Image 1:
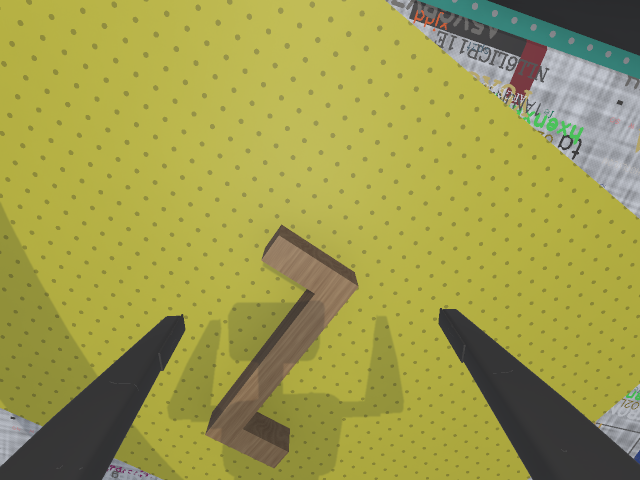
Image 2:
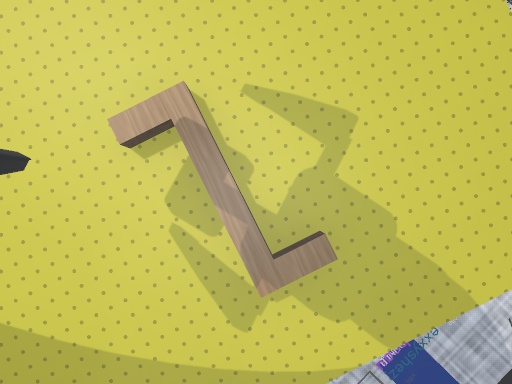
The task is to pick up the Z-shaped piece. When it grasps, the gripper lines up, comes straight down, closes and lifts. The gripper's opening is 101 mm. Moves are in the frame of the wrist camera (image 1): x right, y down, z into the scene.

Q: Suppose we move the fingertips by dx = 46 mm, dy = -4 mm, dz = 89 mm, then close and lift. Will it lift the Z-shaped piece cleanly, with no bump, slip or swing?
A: No
